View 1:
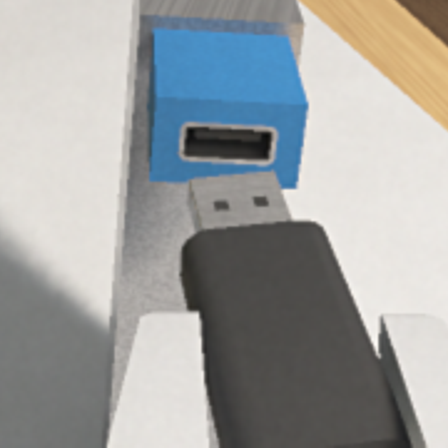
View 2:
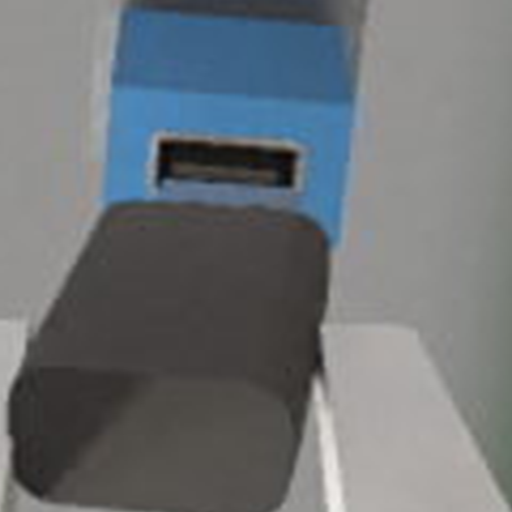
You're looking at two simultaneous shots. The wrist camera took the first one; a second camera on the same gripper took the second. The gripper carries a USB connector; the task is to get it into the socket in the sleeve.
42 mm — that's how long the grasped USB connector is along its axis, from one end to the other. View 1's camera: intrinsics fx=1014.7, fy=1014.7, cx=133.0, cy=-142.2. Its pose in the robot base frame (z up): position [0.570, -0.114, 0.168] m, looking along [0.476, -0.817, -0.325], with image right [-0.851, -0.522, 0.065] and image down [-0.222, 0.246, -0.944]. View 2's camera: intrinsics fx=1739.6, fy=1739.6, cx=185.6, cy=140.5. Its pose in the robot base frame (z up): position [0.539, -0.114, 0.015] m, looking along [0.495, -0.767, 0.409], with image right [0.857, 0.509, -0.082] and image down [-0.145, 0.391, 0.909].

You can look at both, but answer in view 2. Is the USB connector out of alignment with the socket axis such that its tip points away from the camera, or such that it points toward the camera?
Away
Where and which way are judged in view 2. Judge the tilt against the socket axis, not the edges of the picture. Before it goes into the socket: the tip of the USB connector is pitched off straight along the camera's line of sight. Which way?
Away from the lens
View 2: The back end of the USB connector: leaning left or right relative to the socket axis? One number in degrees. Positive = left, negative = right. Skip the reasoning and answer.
7.7
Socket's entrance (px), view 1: (227, 143)
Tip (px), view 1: (230, 186)
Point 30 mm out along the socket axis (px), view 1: (250, 295)
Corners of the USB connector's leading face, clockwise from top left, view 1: (188, 177), (274, 169), (272, 195), (187, 203)
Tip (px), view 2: (231, 208)
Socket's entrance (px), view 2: (226, 169)
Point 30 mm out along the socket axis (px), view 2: (228, 339)
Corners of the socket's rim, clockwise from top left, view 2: (158, 137), (298, 148), (292, 200), (153, 189)
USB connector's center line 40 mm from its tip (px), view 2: (152, 430)
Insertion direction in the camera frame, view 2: [0.01, -0.41, 0.91]
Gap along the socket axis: 9.1 mm
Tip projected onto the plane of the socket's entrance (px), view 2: (230, 163)
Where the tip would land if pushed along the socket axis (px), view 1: (225, 147)
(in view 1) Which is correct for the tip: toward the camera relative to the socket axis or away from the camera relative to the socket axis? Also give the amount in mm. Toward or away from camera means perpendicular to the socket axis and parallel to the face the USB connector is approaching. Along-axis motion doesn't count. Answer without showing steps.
Away, 0.5 mm
